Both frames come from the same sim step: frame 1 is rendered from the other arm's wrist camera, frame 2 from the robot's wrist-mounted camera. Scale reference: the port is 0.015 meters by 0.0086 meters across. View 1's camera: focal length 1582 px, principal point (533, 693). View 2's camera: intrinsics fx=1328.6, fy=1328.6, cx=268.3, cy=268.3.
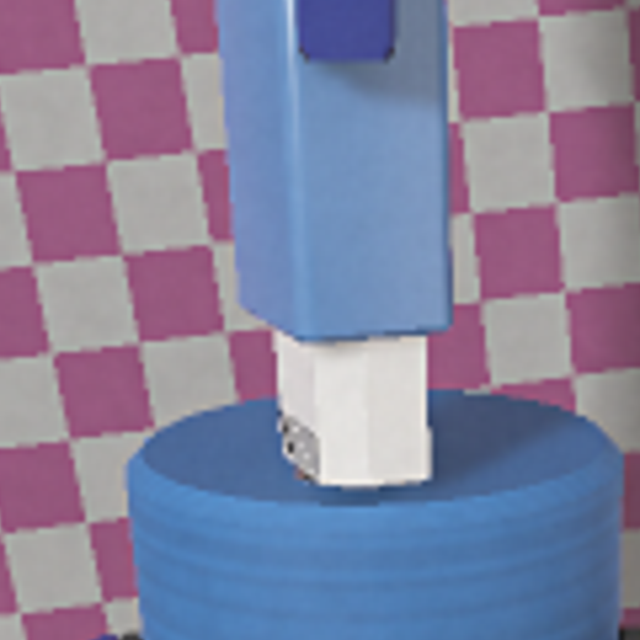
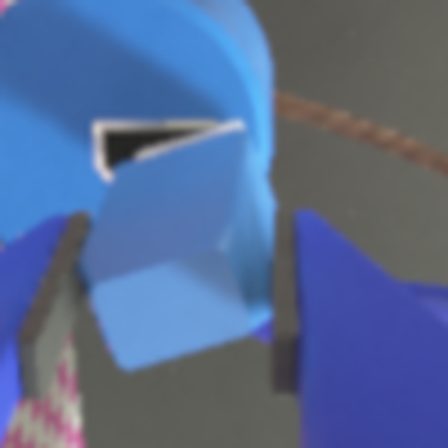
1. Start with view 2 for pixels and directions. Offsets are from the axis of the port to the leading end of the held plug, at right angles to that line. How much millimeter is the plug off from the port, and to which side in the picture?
5.6 mm to the right
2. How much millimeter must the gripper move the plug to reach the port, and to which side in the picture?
5.6 mm to the left
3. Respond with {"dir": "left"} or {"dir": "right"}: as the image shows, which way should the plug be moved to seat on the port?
{"dir": "left"}
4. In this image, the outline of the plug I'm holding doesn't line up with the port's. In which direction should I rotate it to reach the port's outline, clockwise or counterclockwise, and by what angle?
Clockwise, 17°.
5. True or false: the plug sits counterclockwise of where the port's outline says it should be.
True.
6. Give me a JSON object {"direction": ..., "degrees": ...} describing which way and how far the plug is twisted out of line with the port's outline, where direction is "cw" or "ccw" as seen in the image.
{"direction": "ccw", "degrees": 17}
